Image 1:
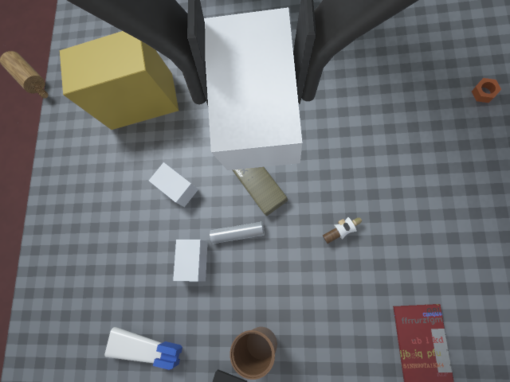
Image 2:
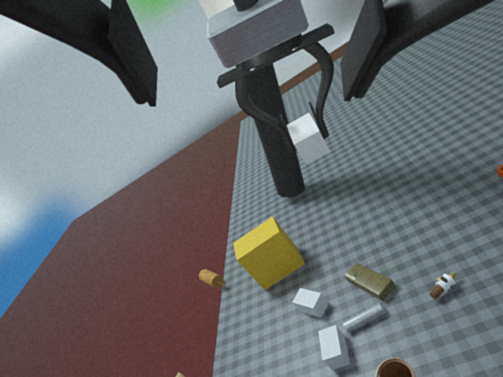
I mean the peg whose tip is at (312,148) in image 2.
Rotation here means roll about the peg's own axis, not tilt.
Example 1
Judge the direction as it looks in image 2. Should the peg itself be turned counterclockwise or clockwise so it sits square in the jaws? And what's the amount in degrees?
5.4° clockwise
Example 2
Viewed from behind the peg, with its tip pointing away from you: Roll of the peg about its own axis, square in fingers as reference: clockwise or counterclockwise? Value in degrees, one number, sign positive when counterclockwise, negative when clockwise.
-5.4
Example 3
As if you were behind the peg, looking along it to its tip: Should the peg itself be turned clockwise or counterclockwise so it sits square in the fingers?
Counterclockwise
